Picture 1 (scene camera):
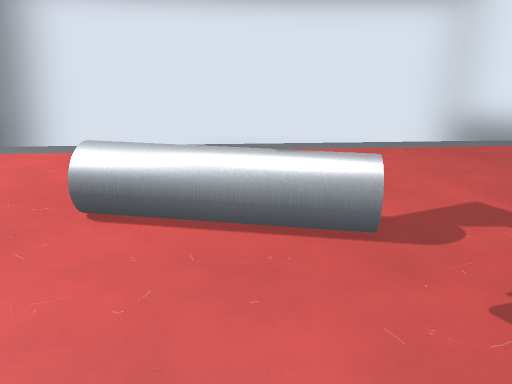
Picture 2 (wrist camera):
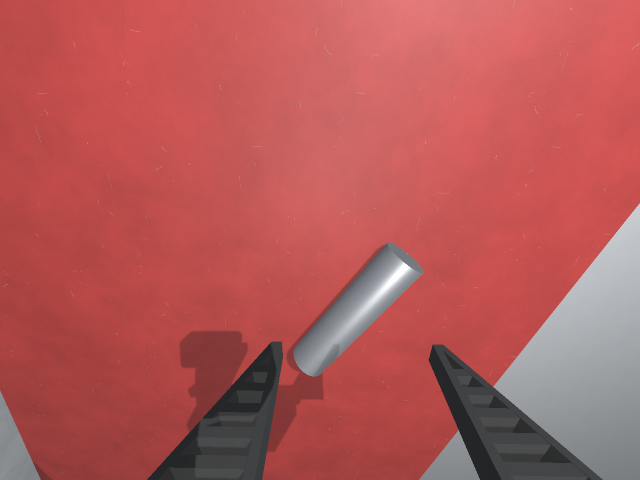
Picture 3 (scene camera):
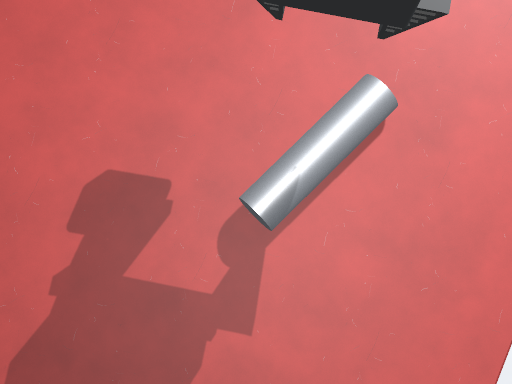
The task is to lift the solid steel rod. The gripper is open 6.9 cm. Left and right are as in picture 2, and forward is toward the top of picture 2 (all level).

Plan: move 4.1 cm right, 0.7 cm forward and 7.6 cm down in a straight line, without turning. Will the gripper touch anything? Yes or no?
No
